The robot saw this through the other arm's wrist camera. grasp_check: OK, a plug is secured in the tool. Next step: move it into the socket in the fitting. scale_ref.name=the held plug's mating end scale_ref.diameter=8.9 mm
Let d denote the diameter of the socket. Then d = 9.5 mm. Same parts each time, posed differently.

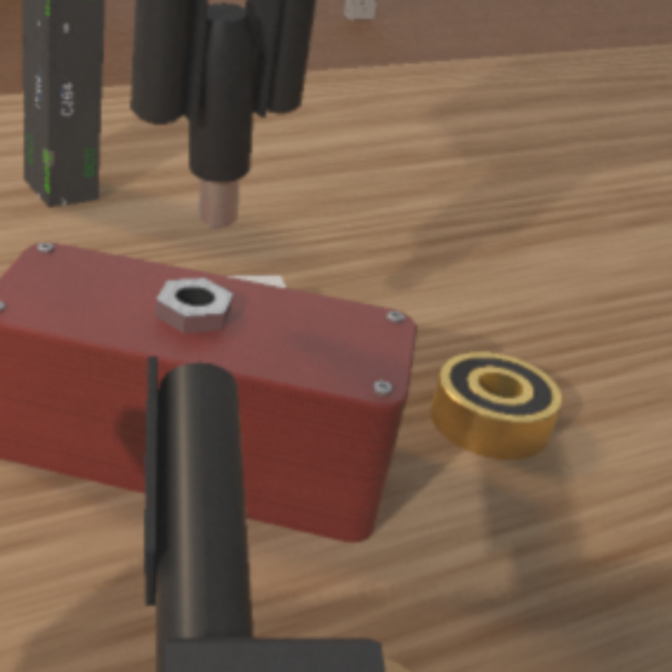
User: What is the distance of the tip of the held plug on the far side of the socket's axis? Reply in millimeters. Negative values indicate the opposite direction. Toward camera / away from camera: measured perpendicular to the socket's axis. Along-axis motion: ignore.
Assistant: 4
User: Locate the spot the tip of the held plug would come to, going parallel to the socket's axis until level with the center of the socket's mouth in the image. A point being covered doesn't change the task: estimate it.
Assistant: (210, 289)

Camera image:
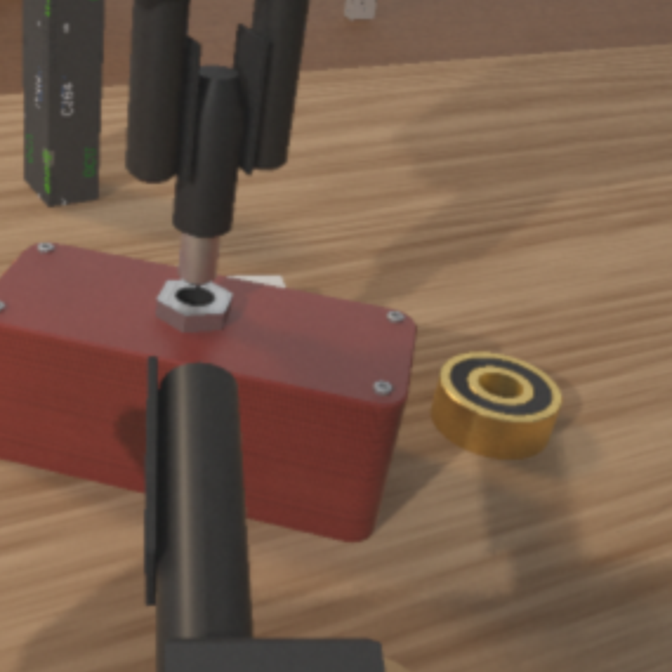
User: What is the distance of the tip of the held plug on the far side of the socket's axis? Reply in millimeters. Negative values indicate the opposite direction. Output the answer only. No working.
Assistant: 0
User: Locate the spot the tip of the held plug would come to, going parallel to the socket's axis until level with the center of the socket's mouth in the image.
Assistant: (195, 296)

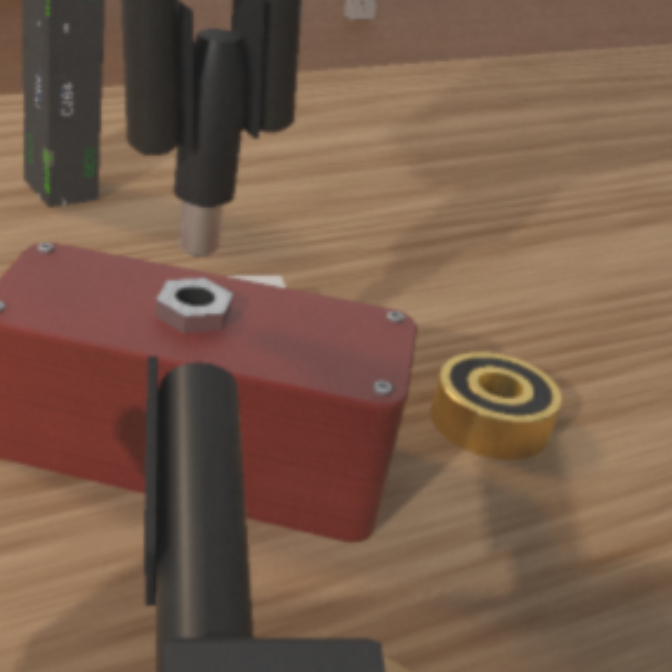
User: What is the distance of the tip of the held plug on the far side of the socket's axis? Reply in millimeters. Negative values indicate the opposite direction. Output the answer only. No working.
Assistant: 0
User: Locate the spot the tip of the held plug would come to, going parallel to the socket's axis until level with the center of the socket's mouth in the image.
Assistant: (194, 296)

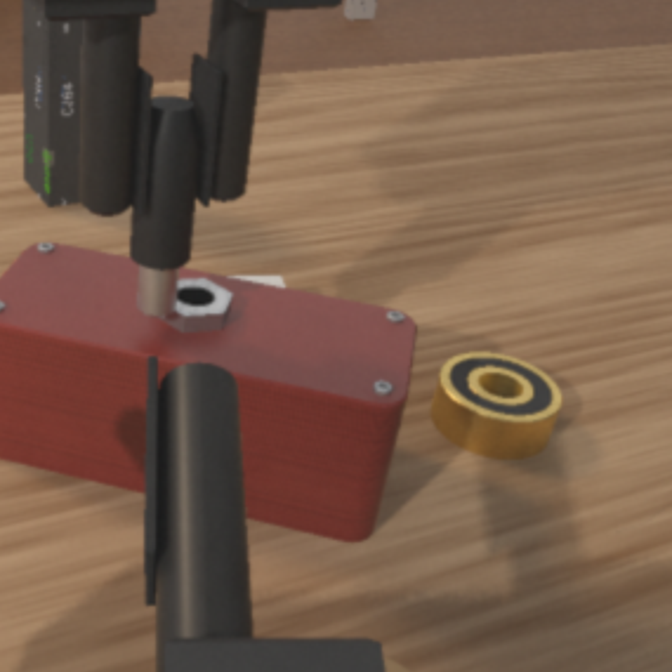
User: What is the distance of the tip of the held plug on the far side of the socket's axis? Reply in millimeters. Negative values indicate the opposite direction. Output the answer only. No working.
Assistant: -8
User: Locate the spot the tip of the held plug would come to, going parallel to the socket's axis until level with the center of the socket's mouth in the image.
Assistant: (156, 311)

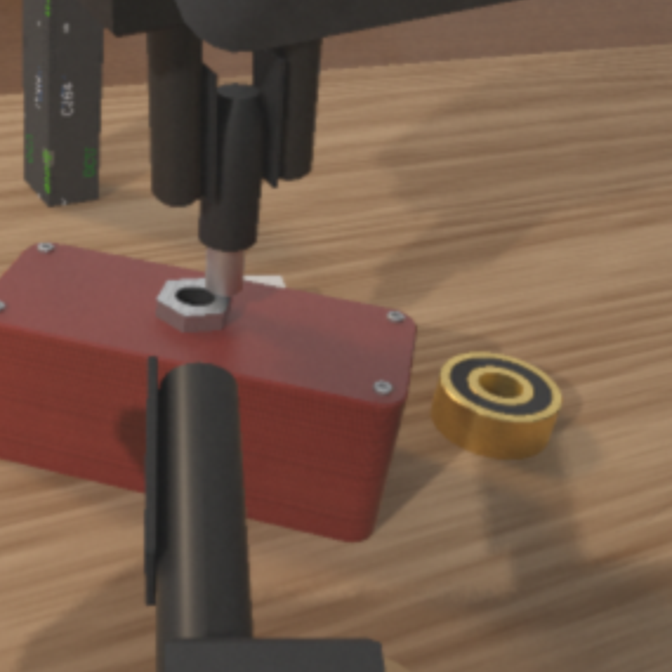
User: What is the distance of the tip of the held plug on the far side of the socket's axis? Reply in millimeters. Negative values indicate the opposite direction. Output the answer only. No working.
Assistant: 3
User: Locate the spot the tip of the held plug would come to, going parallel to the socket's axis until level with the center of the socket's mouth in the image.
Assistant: (223, 293)

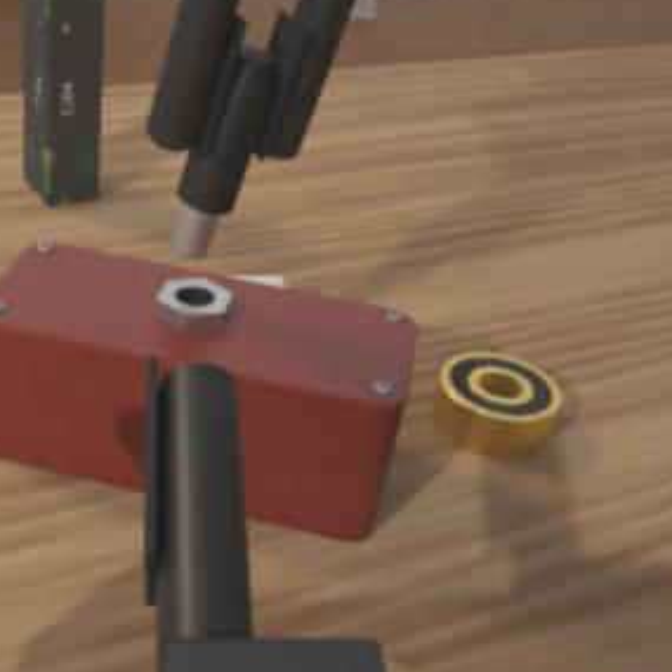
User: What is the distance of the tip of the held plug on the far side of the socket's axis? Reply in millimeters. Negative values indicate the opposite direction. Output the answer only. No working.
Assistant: 5
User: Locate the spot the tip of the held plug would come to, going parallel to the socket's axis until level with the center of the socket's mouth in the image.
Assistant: (185, 284)

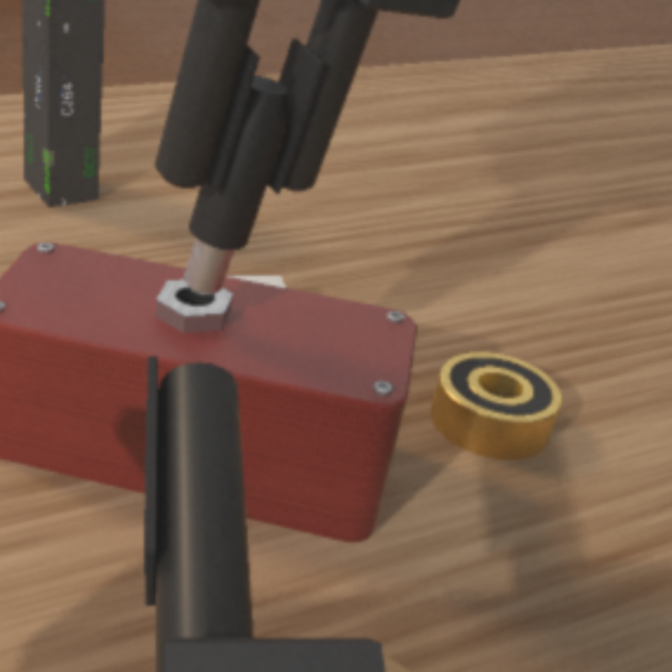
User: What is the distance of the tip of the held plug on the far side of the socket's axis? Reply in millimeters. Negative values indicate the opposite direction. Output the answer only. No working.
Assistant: -6
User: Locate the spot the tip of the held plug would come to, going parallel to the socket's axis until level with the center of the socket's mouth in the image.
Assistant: (199, 310)

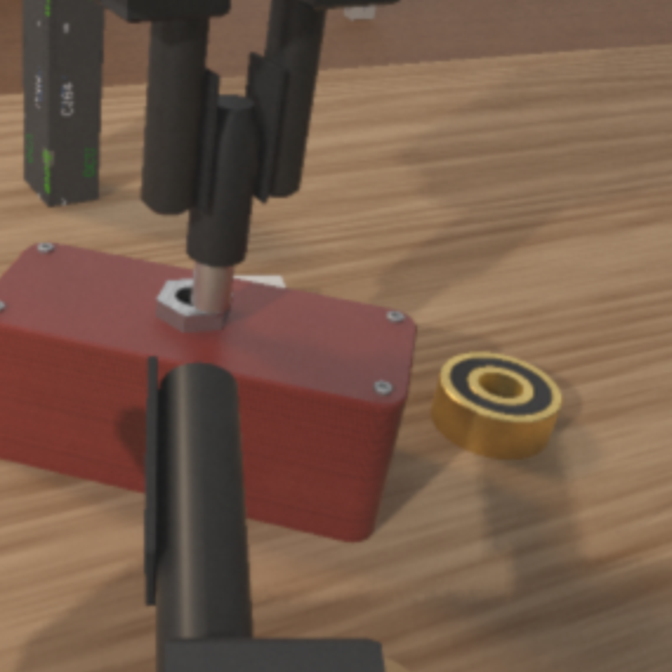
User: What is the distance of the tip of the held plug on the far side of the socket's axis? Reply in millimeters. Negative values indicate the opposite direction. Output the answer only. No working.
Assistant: -5
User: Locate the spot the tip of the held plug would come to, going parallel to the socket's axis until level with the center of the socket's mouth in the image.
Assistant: (209, 309)
